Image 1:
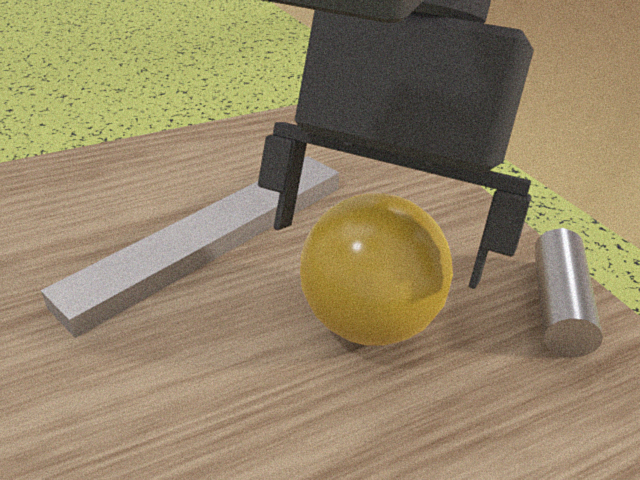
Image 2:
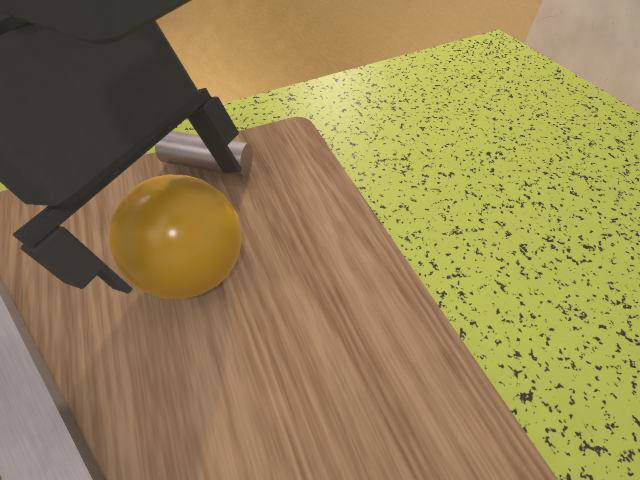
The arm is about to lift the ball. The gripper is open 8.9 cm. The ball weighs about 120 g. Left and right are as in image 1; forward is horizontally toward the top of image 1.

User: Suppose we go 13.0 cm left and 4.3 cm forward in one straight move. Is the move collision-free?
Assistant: No
